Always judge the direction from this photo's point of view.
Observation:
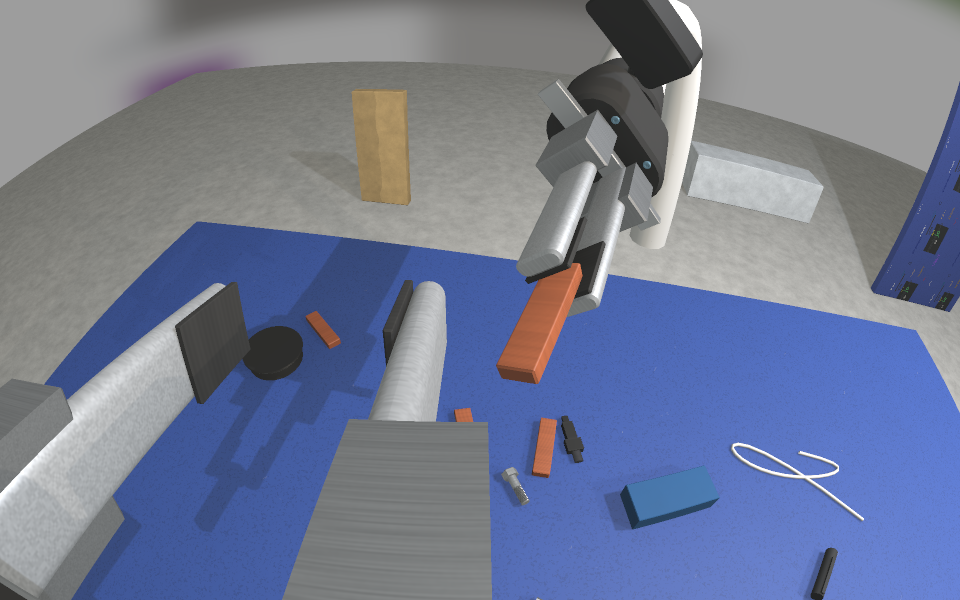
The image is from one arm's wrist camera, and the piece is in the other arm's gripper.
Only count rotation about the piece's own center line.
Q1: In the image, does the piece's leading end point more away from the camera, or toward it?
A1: Toward
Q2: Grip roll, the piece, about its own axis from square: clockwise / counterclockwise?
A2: Clockwise
